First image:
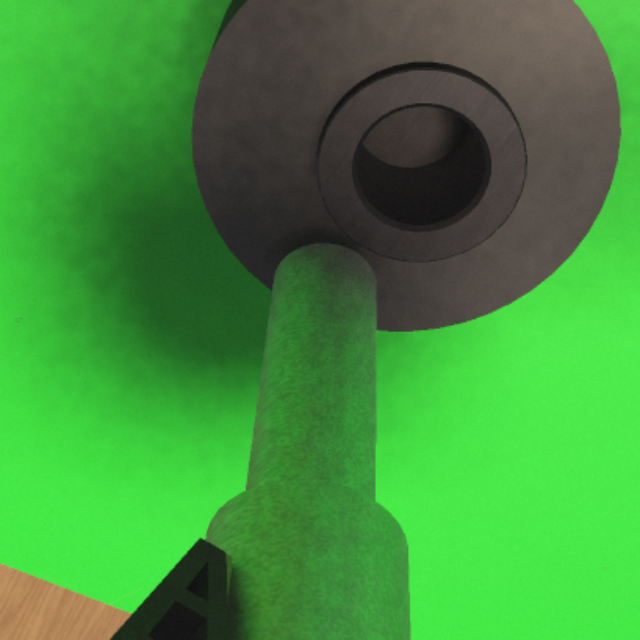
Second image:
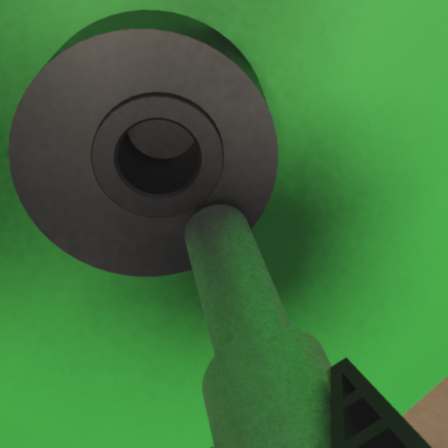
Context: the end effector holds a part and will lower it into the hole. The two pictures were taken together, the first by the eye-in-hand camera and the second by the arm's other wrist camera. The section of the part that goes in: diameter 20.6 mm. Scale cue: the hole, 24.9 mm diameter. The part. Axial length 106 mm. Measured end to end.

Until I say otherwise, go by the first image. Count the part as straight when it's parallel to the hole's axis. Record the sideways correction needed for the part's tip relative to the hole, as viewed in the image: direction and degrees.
Left, 3°
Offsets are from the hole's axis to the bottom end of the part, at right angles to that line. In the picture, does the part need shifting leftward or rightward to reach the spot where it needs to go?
It needs shifting rightward.
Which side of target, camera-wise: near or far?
Far.
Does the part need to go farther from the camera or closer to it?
Closer to the camera, by 22 mm.
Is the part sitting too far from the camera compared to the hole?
Yes
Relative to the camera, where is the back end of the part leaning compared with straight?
Away from the camera
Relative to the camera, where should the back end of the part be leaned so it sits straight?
Toward the camera
